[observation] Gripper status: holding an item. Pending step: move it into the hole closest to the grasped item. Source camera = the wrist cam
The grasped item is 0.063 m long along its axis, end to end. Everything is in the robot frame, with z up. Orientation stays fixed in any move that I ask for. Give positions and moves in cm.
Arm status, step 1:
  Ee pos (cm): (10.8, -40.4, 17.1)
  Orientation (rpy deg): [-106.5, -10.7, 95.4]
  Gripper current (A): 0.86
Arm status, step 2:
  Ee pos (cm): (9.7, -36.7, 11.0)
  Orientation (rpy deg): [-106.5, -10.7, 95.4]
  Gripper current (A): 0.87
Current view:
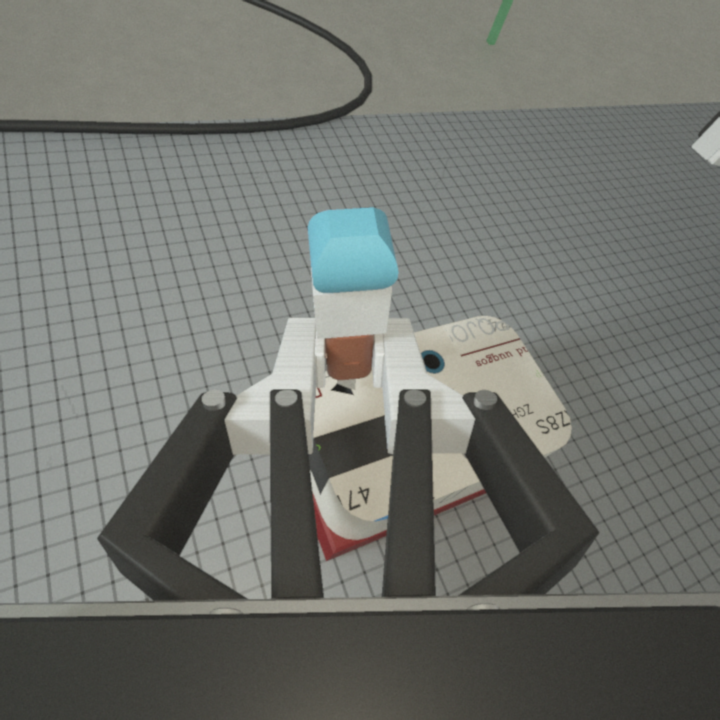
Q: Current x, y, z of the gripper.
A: (9.7, -36.7, 11.0)

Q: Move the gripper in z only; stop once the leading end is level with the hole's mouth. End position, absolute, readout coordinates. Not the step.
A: (9.7, -36.7, 10.5)
